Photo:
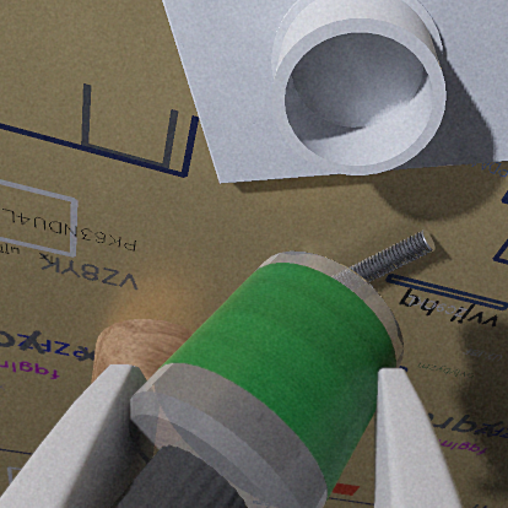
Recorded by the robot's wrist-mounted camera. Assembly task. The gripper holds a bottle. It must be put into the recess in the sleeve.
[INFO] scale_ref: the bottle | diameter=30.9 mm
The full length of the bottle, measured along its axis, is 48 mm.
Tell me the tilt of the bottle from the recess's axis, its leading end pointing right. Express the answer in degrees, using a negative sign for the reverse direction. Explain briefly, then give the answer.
Leading end at (330, 313)
30 mm back along its center line: (229, 450)
If it were straight, that would be at (326, 481)
The difference has a component of 98.4 px left
At about 6.99 px/mm, that's 98.4 / 6.99 = 14.1 mm
Its back end leans asin(14.1 / 30) = 28° that way, so its leading end points right
Answer: 28

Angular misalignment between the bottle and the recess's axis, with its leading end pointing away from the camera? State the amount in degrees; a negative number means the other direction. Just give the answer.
4

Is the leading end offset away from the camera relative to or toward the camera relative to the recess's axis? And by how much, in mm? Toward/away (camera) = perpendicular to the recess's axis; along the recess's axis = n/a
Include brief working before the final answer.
Leading end at (330, 313), recess at (358, 105)
Gap along the axis ≈ 41.5 mm
Pushed straight in, it lands at (334, 179)
Its miss has a component of 74.0 px away from the camera
Scale that way ≈ 3.64 px/mm
Offset = 74.0 / 3.64 = 20.3 mm
Answer: Away, 20.3 mm
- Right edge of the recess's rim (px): (432, 104)
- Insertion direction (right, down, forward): [0.00, -0.65, 0.76]
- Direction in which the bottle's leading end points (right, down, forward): [0.47, -0.52, 0.71]
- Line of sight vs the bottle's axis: 54 deg
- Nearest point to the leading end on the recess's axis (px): (363, 232)
